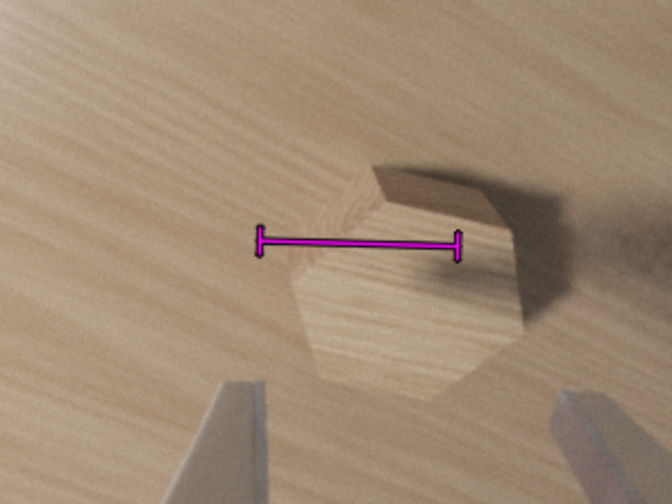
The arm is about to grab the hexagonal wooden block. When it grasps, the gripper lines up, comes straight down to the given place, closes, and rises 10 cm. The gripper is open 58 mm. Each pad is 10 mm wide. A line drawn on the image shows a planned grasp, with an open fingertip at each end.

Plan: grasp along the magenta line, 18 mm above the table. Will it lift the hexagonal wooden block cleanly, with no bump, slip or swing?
No.
